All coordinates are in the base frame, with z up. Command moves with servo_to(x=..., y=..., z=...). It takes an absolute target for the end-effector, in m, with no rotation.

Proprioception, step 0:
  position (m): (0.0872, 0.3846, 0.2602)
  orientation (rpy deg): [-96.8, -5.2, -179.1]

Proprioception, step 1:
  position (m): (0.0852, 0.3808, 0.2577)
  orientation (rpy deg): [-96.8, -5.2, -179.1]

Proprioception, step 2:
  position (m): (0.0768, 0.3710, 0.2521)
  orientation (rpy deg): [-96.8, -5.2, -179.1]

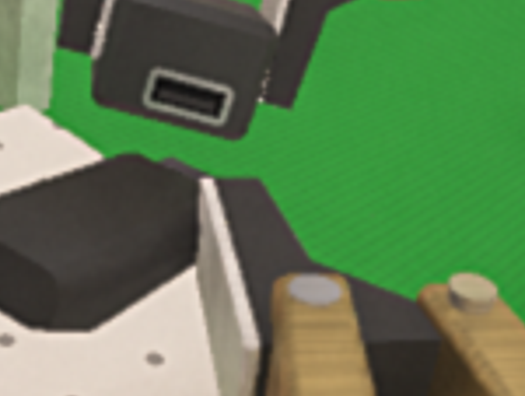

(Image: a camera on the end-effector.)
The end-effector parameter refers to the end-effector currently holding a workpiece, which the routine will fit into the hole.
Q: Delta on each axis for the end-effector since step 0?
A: (-0.0104, -0.0136, -0.0081)
